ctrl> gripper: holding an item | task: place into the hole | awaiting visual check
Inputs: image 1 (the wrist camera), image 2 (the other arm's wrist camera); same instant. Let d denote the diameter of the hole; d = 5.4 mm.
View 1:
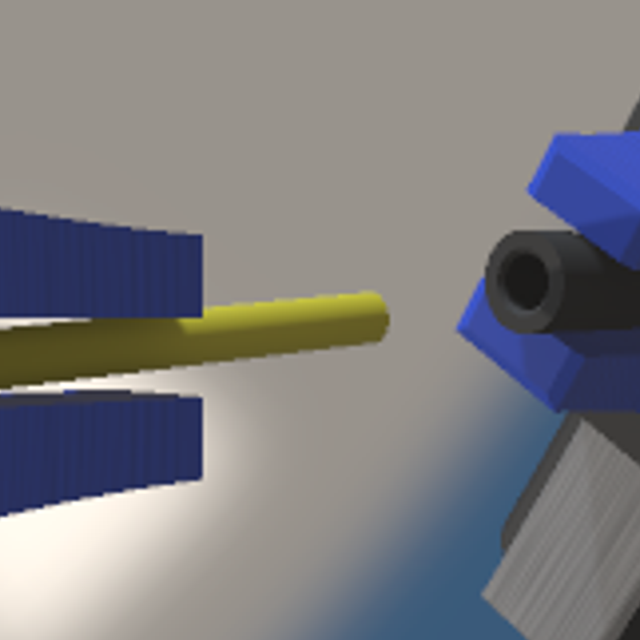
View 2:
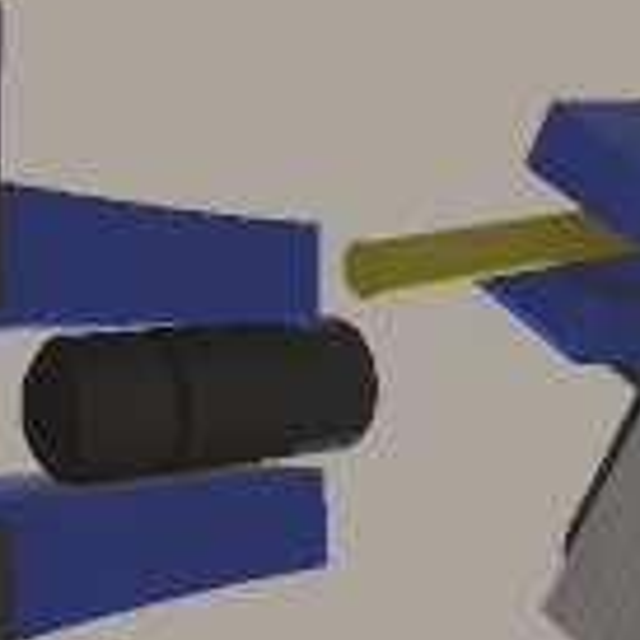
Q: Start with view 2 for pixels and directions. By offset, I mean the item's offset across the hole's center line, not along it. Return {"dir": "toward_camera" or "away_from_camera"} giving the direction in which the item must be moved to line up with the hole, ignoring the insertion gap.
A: {"dir": "toward_camera"}
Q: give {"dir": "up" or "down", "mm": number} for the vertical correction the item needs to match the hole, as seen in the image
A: {"dir": "down", "mm": 8.4}
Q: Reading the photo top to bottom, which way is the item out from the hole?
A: Toward the top
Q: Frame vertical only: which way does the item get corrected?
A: Toward the bottom
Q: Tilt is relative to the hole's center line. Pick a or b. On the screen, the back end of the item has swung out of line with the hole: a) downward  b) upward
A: b
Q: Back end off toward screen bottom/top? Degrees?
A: Toward screen top, 5°
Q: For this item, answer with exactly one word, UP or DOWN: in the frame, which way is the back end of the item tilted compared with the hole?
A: UP
